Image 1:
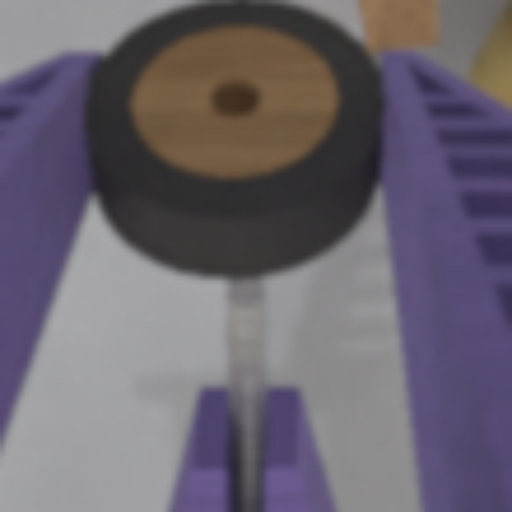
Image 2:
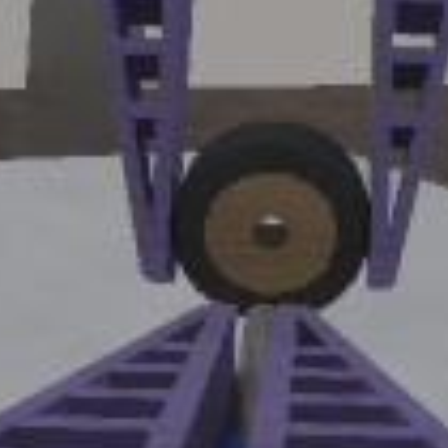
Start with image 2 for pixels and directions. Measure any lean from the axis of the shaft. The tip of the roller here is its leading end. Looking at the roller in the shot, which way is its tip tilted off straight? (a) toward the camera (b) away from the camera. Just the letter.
b
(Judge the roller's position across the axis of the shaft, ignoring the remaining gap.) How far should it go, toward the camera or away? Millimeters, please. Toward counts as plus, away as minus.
-4.8 mm
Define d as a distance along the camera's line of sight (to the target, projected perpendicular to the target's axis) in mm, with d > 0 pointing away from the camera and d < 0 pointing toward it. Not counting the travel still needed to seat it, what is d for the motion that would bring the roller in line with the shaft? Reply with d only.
4.8
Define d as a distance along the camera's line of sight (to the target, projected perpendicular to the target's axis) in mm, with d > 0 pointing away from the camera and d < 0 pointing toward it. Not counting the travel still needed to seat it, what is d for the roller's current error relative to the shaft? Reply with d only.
-4.8
